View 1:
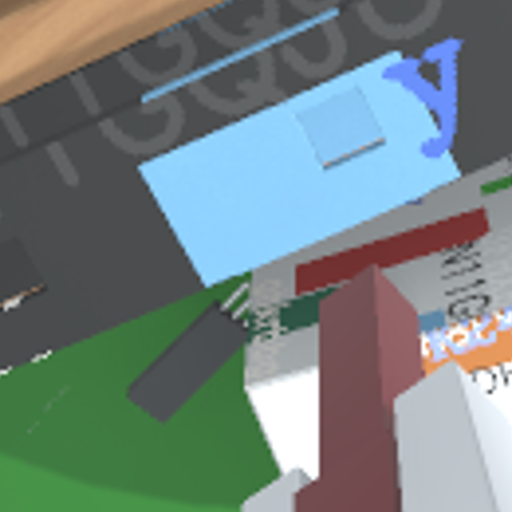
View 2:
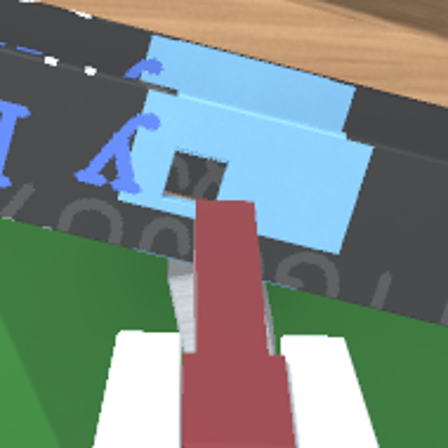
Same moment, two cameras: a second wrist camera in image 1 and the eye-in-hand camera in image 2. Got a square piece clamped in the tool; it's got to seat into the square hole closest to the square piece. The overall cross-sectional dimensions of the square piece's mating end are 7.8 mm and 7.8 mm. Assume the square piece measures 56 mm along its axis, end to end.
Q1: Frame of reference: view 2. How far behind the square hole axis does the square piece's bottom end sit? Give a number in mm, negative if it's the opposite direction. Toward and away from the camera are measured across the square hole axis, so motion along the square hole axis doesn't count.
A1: -8
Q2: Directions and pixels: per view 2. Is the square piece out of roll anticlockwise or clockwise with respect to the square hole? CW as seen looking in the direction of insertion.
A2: anticlockwise
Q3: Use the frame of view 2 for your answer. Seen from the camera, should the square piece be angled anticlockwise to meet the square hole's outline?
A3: No
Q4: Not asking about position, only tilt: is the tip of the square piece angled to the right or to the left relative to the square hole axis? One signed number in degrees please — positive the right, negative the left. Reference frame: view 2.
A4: 0
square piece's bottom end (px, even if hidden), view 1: (367, 305)
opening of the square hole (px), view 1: (340, 129)
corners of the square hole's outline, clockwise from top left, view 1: (294, 114), (356, 86), (385, 143), (324, 171)
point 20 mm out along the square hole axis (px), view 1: (342, 195)
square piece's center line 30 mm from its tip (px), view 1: (375, 446)
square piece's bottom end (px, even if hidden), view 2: (223, 225)
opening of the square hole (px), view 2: (195, 179)
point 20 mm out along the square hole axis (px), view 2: (197, 239)
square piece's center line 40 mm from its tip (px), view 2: (231, 402)
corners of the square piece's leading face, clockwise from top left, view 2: (199, 201), (250, 202), (247, 248), (197, 247)
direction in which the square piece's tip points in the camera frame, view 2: [-0.01, -0.24, 0.97]
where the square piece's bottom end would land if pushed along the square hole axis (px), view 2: (218, 132)
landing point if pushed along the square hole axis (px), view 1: (360, 189)
